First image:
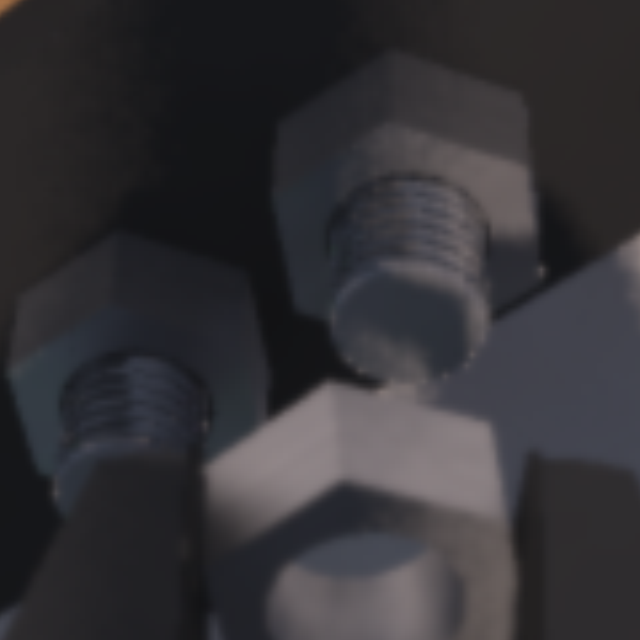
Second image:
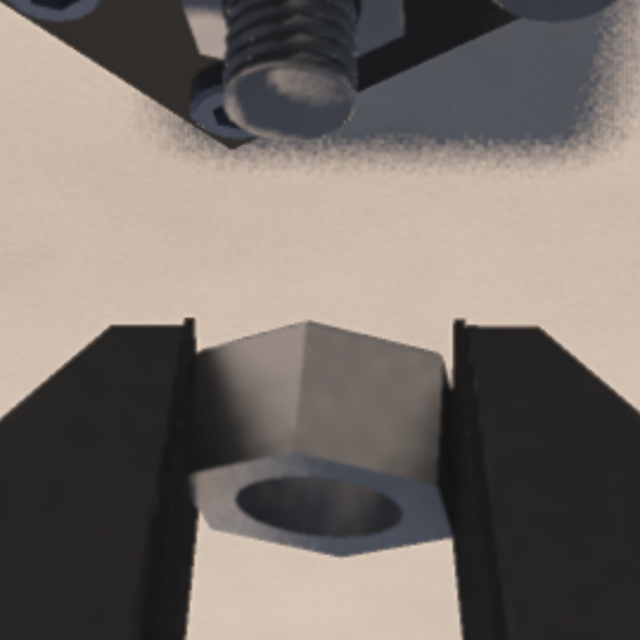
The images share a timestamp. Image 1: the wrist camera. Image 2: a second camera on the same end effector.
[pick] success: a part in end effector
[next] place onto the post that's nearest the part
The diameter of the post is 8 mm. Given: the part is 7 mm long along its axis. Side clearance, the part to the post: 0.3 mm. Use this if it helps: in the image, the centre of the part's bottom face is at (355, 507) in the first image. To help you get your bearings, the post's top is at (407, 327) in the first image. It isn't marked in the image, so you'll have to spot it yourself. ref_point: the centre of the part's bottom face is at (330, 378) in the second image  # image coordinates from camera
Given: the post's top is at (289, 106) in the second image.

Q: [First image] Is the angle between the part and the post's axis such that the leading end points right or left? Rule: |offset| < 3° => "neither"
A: Left
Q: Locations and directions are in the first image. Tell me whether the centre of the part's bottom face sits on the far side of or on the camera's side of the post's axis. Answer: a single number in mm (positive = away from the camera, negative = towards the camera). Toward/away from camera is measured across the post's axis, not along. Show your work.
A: The first image: leading end at (355, 507), post at (407, 327)
The second image: leading end at (330, 378), post at (289, 106)
Let g be the gap along the axis, d the offset away from the first image's camera, and s the offset to the right in the first image
s ≈ -2.3 mm
In the first image it looks 8.0 mm out along the axis: 0.63 g + 0.78 d + 0.01 s = 8.0
In the second image it looks 14.2 mm out along the axis: 0.83 g - 0.56 d + 0.02 s = 14.2
Solving: g = 15.6 mm, d = -2.3 mm
Answer: -2.3
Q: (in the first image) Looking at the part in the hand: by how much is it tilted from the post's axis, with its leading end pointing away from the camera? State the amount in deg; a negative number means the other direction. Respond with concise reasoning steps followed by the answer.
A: If it were straight, the part would be seen about 43° from end-on
It's seen about 40° from end-on
Its back end leans 43 - 40 = 3° towards the camera, so its leading end points away from the camera
Answer: 3
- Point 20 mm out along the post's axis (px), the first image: (407, 614)
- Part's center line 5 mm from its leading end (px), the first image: (364, 581)
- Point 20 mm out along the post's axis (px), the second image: (283, 440)
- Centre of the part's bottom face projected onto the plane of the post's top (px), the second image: (330, 128)
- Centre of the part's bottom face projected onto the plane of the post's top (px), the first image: (360, 289)
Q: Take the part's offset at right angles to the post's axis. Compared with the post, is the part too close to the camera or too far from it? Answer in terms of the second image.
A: Too far
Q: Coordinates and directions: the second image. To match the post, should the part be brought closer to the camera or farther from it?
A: Closer
